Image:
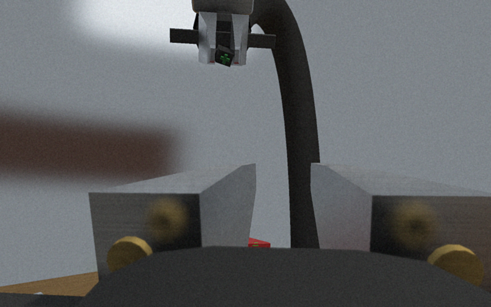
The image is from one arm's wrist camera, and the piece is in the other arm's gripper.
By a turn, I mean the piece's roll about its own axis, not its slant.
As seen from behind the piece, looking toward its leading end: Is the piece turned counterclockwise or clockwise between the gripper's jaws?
Counterclockwise

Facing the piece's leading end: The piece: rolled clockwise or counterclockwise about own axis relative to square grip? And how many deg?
Clockwise, 15.3°

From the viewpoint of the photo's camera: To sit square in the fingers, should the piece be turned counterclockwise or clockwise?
Counterclockwise
